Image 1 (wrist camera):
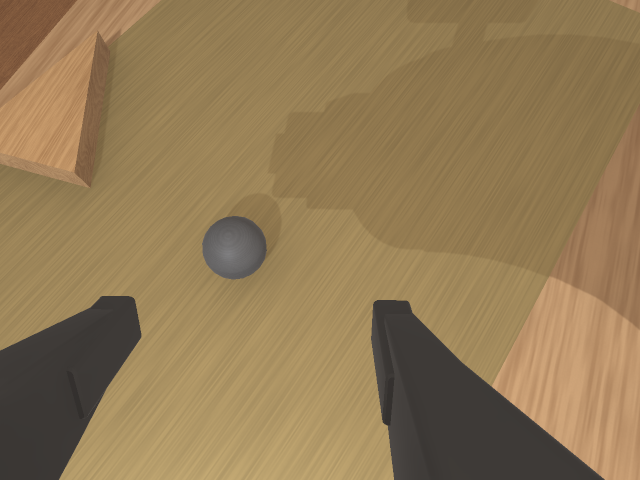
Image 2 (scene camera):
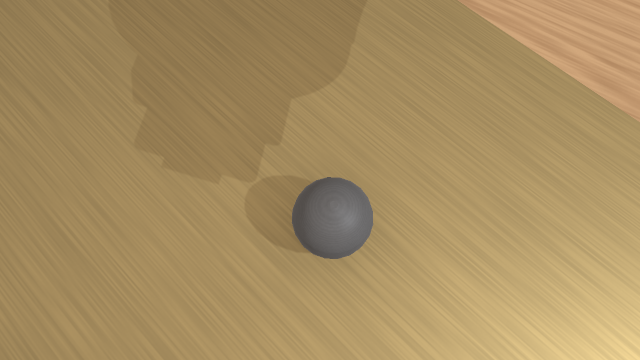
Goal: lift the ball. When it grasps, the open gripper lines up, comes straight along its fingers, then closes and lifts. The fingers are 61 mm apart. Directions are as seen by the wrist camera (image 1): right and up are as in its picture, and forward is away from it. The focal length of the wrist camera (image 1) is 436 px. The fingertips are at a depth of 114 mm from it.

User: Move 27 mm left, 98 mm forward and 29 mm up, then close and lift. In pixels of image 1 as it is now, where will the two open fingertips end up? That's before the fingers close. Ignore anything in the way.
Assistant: [168, 221] and [292, 223]

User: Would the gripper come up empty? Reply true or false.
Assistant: true

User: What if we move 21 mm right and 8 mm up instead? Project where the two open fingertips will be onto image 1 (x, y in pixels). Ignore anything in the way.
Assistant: [220, 287] and [454, 290]

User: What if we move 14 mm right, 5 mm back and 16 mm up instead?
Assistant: [186, 257] and [431, 261]
